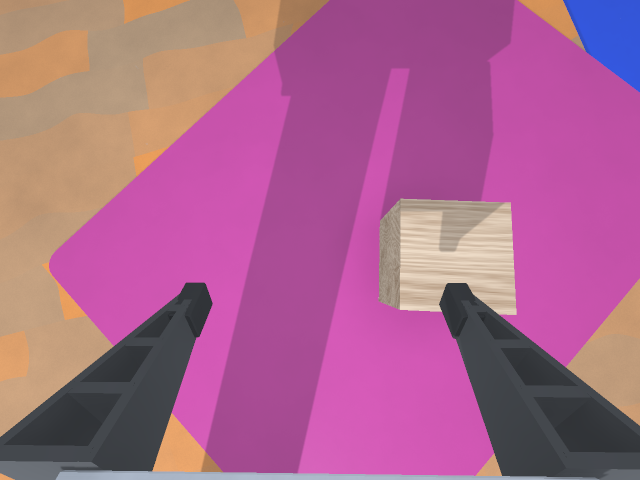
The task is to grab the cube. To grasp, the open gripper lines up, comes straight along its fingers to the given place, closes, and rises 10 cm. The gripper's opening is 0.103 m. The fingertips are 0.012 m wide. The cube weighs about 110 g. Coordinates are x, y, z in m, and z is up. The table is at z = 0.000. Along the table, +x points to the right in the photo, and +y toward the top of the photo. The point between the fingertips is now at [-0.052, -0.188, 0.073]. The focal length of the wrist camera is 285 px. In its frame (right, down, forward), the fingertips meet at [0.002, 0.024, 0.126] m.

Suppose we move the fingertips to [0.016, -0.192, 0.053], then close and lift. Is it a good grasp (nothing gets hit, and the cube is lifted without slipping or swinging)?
Yes.

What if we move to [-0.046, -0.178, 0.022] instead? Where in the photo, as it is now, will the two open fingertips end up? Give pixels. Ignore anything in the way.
[252, 274] and [416, 274]

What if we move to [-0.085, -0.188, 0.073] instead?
[135, 293] and [365, 294]

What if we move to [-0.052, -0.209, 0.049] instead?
[226, 332] and [425, 333]

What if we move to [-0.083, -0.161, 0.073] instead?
[146, 234] and [370, 233]

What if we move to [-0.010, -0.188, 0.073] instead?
[302, 293] and [537, 294]

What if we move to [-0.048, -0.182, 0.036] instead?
[242, 280] and [421, 280]

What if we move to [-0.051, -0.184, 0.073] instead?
[212, 283] and [443, 284]
